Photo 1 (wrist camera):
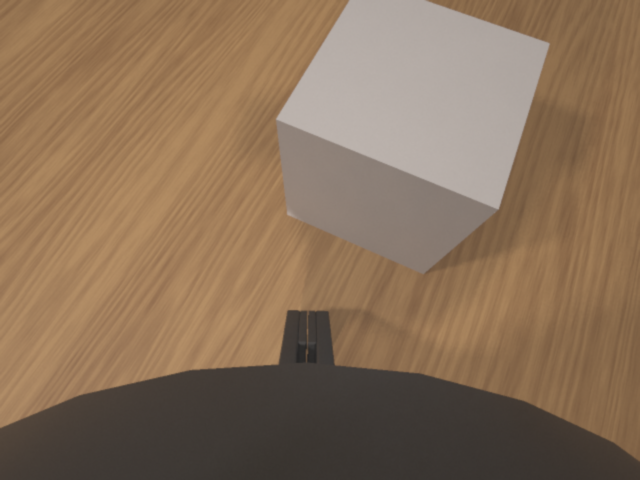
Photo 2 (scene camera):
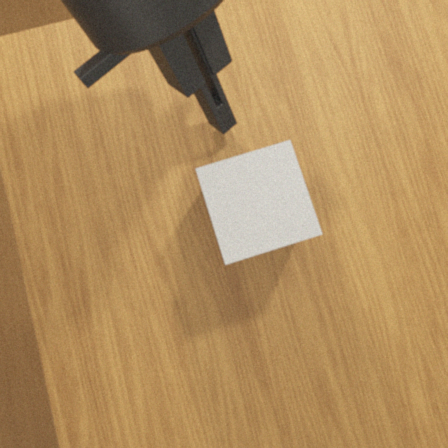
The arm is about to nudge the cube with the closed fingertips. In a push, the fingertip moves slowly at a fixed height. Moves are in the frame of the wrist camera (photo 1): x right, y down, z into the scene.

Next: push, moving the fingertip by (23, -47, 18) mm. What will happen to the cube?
It slides along with almost no turn.
